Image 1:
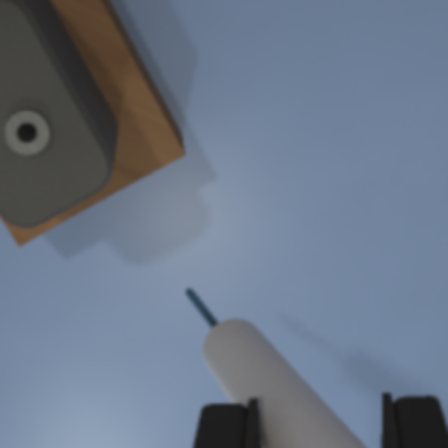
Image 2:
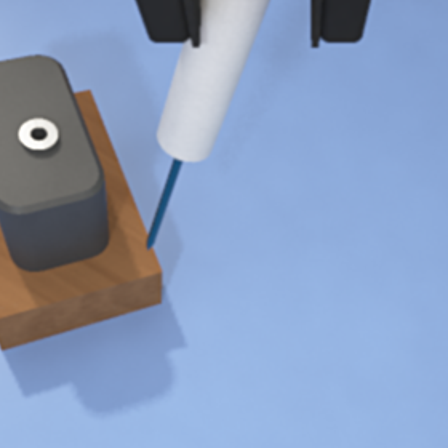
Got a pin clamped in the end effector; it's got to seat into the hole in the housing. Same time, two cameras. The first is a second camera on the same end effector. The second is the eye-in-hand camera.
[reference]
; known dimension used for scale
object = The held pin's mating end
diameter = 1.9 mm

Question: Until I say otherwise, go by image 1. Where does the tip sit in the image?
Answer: (186, 288)
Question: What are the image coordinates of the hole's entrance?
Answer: (26, 132)
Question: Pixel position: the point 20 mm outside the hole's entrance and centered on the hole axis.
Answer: (12, 162)
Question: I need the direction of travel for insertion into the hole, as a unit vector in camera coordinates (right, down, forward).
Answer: [-0.23, -0.45, 0.86]
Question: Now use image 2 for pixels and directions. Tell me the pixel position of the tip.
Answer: (147, 249)
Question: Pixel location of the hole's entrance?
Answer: (38, 133)
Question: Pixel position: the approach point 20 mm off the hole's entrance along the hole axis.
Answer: (27, 76)
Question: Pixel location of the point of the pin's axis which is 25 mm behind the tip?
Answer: (173, 175)
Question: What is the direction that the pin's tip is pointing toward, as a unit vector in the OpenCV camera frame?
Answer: [-0.34, 0.50, 0.79]
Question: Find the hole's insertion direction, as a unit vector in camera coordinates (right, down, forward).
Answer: [-0.17, 0.41, 0.90]
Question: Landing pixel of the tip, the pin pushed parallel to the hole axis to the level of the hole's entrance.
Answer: (147, 266)
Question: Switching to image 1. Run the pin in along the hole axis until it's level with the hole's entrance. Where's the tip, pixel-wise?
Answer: (185, 273)
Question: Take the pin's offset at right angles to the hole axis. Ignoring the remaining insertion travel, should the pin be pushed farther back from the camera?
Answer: No.
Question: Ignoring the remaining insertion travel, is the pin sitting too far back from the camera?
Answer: Yes.
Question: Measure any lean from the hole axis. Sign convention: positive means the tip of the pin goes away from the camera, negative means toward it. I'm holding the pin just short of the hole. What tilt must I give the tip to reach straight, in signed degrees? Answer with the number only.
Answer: -9
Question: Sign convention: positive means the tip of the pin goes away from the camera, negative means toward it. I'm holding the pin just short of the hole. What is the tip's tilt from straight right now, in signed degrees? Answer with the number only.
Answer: 9
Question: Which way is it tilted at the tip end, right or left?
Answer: left
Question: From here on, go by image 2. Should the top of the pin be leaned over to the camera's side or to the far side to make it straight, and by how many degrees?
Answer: To the camera's side, 5 degrees.
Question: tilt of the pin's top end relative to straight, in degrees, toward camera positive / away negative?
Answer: -5°
